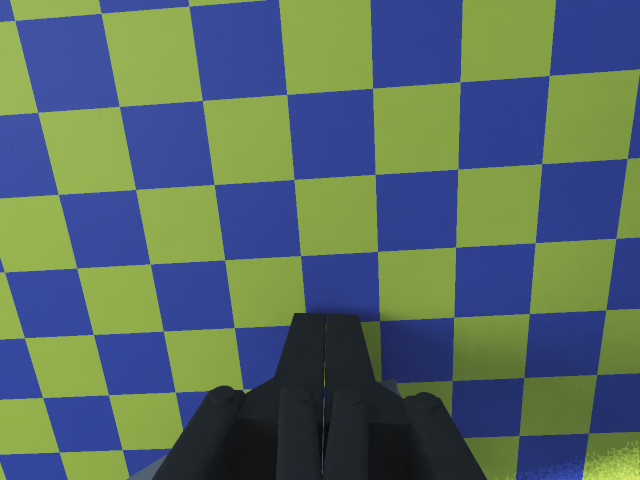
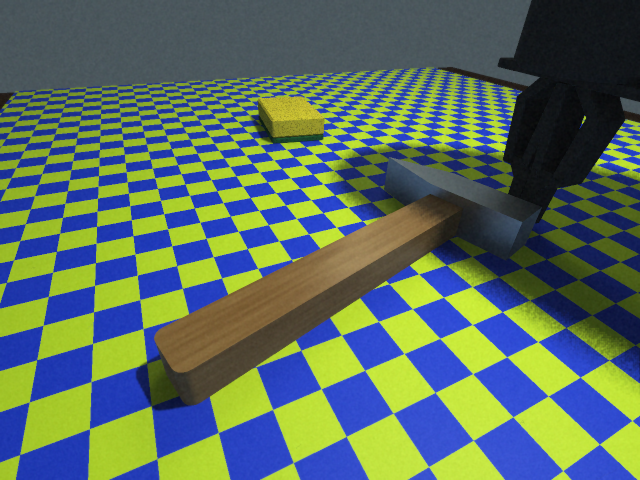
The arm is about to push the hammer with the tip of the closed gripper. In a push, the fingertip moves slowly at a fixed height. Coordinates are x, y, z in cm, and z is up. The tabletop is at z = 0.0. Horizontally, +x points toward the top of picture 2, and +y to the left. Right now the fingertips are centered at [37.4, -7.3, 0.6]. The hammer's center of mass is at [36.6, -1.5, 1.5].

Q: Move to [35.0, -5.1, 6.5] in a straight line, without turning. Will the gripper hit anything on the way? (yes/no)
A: yes
